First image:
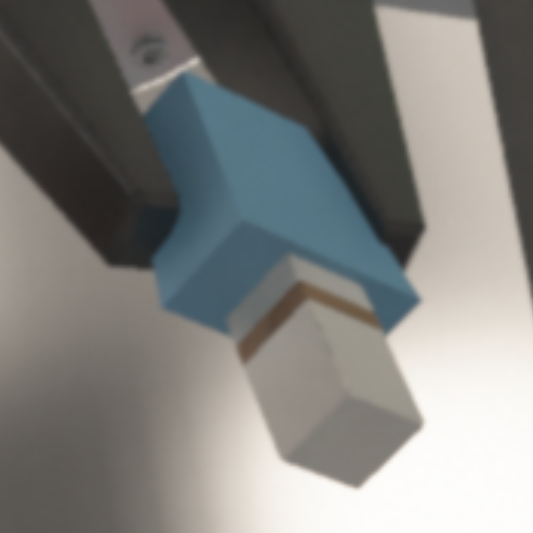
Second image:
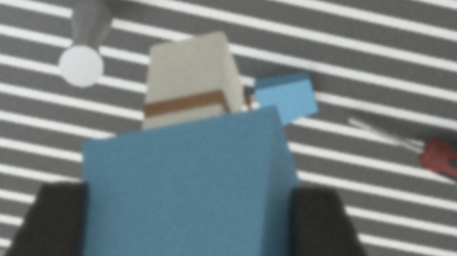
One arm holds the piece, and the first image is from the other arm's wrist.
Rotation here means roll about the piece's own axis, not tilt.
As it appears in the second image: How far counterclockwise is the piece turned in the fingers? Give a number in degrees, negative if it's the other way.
17.5
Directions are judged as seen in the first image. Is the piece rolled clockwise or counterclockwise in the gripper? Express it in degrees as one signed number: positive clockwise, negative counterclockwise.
17.5
